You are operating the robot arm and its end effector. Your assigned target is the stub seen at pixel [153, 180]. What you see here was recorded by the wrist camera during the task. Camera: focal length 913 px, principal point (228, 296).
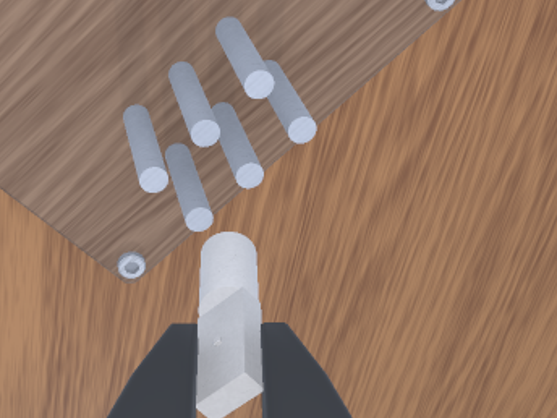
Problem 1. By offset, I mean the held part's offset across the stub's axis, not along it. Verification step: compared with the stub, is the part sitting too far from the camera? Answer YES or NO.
YES
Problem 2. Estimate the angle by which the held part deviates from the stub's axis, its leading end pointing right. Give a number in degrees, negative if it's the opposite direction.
11
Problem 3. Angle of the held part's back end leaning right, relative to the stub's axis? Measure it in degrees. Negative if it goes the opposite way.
-11
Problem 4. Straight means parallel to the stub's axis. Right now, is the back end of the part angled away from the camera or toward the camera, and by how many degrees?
Toward the camera, 4 degrees
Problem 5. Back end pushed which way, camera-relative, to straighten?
Away from the camera.
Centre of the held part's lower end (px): (228, 254)
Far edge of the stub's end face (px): (158, 192)
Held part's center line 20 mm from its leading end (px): (228, 316)
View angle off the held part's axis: 33°
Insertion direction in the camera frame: [-0.20, -0.59, 0.78]
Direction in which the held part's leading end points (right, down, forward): [0.00, -0.59, 0.81]
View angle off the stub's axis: 30°
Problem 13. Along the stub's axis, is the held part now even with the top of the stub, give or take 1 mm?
No
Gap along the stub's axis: 9.3 mm
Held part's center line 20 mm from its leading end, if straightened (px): (251, 316)
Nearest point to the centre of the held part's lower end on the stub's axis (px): (160, 204)
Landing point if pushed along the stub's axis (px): (219, 229)
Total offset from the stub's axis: 18.1 mm
